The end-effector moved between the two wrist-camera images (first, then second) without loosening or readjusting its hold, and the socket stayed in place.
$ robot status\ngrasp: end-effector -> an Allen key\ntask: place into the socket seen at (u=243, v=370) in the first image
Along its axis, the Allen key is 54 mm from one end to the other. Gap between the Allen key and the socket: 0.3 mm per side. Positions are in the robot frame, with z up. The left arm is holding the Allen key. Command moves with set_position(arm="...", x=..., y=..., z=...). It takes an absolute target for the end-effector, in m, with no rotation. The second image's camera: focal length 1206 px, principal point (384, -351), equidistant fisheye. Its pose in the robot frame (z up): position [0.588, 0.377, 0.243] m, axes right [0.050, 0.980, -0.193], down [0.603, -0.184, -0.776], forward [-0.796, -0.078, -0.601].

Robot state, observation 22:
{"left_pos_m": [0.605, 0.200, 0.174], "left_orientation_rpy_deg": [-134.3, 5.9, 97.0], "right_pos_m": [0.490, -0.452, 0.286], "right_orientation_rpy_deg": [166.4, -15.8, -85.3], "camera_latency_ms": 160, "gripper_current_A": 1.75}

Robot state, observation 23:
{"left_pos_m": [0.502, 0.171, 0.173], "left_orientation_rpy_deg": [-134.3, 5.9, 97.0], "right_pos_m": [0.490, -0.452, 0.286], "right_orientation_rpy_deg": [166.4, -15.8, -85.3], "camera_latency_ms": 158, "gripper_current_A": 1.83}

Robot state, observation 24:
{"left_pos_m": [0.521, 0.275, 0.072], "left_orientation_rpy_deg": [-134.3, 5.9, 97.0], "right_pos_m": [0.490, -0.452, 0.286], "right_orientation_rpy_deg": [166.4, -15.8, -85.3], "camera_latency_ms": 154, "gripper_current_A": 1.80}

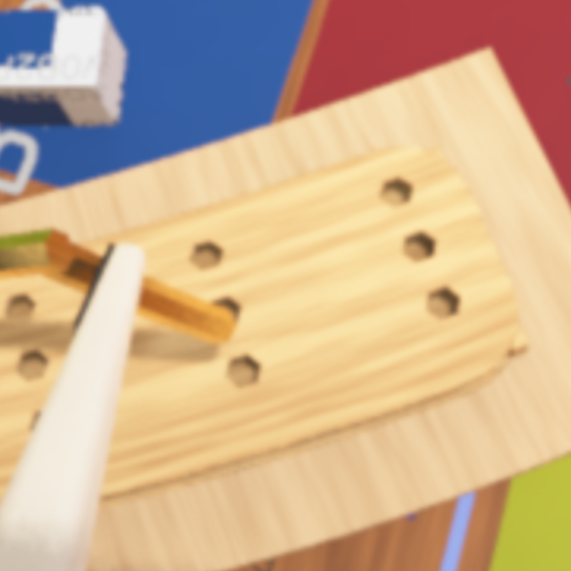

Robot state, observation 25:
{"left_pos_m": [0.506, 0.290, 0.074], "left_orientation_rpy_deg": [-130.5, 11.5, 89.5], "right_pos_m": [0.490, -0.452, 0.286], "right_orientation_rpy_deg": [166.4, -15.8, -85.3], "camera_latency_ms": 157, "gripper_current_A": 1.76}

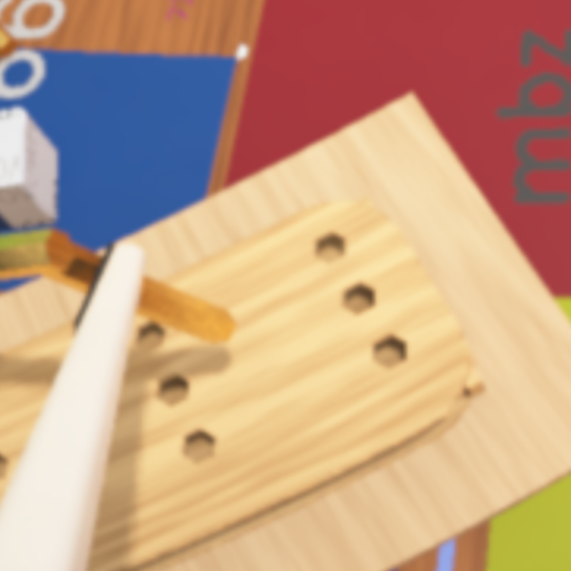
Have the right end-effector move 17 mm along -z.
set_position(arm="right", x=0.490, y=-0.452, z=0.269)
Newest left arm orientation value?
[-130.5, 11.5, 89.5]
